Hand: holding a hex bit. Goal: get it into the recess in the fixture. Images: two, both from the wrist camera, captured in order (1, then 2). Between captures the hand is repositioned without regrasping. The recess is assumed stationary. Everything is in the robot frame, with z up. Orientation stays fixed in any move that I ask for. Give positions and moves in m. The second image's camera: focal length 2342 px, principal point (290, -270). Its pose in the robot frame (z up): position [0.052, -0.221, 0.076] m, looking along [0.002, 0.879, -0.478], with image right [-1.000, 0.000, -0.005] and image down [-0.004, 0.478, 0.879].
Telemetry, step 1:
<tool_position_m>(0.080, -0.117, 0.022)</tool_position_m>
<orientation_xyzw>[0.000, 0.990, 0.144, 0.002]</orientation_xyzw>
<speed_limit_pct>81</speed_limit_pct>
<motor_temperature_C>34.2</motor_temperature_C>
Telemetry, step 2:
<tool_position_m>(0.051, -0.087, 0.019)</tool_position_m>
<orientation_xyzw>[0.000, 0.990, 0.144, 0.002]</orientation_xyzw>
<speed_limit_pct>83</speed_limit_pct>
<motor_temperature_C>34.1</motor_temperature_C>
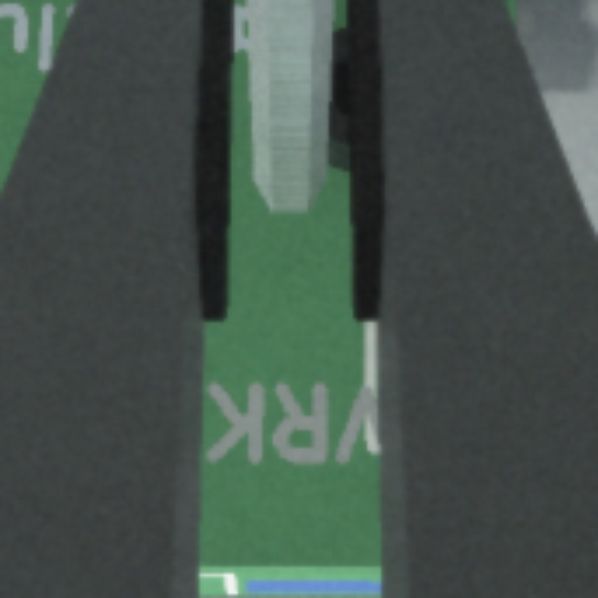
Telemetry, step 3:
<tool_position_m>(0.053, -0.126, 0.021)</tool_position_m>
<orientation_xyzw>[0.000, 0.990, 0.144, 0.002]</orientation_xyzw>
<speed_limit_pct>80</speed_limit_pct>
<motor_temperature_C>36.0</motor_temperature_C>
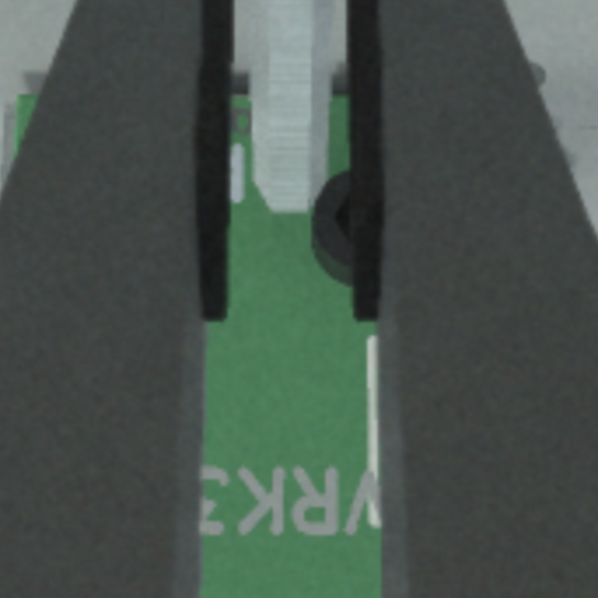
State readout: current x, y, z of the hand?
(0.053, -0.126, 0.021)

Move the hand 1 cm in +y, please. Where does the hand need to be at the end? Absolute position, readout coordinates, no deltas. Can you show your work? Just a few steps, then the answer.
Now at (0.053, -0.126, 0.021)
Move by (0.000, 0.010, 0.000)
x: 0.053 + 0.000 = 0.053
y: -0.126 + 0.010 = -0.116
z: 0.021 + 0.000 = 0.021
Final answer: (0.053, -0.116, 0.021)

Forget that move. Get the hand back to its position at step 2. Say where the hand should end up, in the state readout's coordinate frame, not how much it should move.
(0.051, -0.087, 0.019)
